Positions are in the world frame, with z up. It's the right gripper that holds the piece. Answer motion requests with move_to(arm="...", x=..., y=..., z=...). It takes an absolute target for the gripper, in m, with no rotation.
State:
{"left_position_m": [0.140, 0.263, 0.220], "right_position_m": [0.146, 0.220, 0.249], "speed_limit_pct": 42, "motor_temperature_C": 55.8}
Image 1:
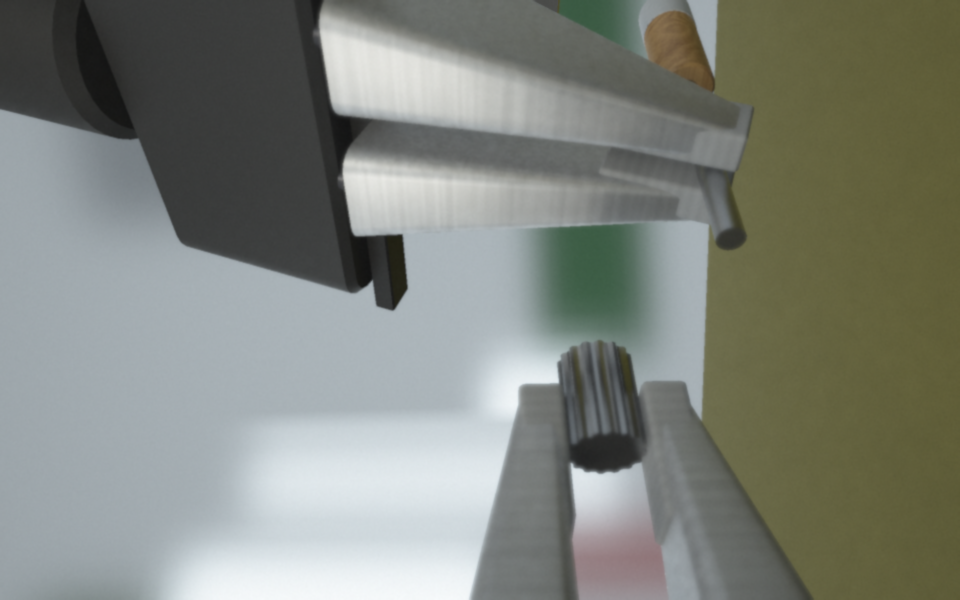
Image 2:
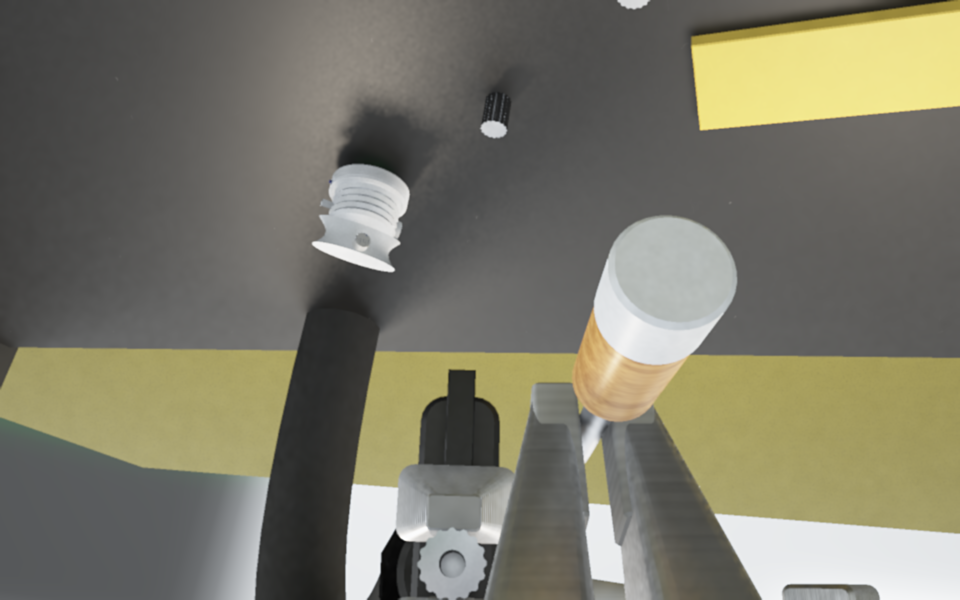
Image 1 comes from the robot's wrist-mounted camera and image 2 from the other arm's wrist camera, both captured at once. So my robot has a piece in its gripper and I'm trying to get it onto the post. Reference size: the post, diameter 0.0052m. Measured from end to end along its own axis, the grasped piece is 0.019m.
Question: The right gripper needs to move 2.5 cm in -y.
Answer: move_to(arm="right", x=0.146, y=0.195, z=0.249)
